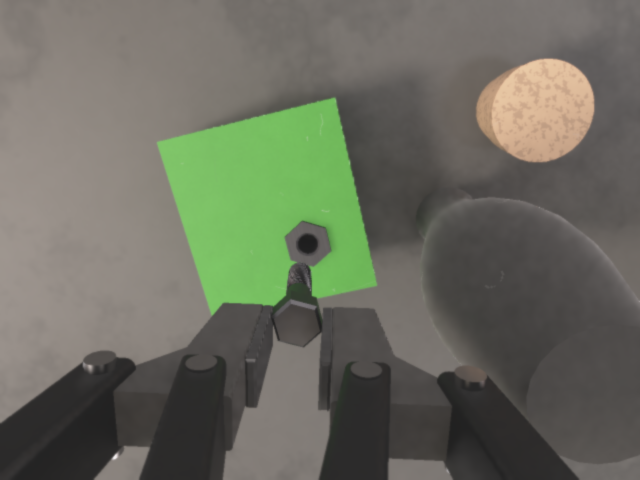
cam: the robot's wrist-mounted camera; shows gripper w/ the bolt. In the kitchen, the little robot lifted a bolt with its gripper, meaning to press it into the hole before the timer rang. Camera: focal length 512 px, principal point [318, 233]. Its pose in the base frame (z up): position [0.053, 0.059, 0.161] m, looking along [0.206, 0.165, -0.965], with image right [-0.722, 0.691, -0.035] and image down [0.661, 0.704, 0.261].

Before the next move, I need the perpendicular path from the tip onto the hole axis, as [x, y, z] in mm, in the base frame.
[2.2, 2.3, 0.0]

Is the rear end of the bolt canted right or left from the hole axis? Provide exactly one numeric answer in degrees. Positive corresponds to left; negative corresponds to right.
-3.0

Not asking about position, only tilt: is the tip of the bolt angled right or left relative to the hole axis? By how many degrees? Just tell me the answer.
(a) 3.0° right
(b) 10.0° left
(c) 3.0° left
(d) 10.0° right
c

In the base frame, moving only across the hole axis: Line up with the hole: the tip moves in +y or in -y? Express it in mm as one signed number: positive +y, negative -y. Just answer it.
2.3

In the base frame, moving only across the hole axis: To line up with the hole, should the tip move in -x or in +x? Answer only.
+x

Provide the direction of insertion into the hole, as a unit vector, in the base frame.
[0.00, 0.00, -1.00]

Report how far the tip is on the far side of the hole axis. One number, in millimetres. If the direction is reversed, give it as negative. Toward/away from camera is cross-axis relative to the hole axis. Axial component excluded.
-3.1

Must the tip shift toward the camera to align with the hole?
No

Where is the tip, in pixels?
[300, 272]

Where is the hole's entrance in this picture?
[307, 244]

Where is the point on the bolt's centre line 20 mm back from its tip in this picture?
[298, 304]

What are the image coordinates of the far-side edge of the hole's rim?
[305, 254]

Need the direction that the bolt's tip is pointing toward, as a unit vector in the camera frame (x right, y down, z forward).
[-0.02, -0.27, 0.96]

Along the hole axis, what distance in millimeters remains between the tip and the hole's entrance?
36.0 mm

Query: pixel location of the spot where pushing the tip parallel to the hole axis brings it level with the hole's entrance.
[307, 235]
